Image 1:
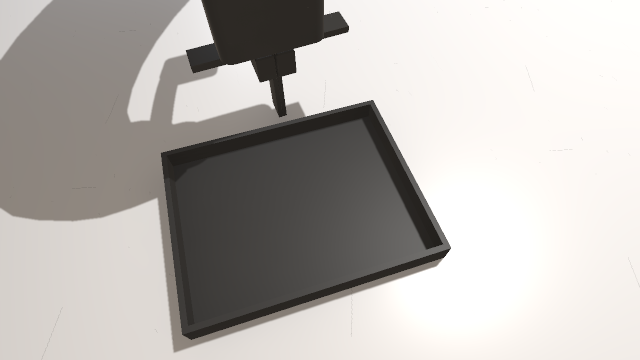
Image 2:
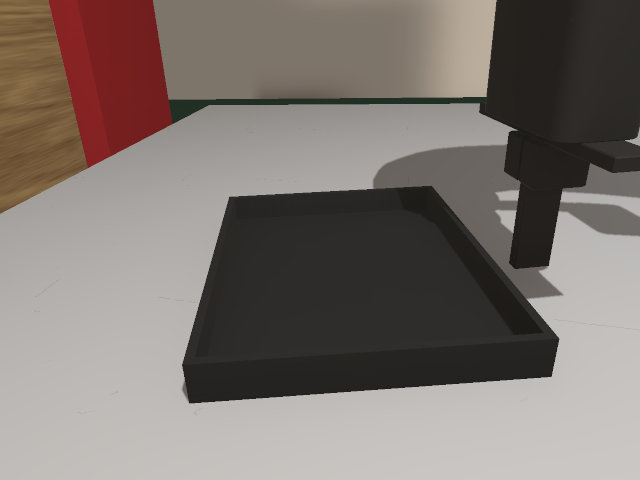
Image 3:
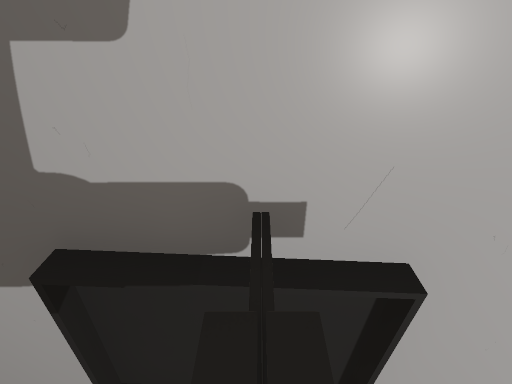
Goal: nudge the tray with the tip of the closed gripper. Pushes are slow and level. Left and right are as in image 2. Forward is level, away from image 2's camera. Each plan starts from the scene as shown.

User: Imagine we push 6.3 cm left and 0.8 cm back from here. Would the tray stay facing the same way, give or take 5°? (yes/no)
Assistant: no

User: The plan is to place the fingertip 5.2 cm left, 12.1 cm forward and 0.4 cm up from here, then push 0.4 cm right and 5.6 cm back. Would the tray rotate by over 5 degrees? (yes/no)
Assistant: yes

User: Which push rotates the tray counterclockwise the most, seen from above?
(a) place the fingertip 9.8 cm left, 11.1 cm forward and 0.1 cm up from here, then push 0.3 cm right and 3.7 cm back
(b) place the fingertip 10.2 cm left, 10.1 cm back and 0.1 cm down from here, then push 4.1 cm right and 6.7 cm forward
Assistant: (b)

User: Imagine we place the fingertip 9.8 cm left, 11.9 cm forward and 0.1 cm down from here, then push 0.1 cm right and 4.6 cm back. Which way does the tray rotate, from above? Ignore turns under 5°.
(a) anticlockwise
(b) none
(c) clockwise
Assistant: b

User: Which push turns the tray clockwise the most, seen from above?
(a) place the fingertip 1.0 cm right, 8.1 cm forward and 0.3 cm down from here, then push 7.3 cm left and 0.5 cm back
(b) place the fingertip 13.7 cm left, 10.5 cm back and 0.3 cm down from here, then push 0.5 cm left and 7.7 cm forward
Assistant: (b)

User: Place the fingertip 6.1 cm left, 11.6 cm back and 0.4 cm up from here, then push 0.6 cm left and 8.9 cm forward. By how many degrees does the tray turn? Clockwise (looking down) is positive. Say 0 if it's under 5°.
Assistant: -9
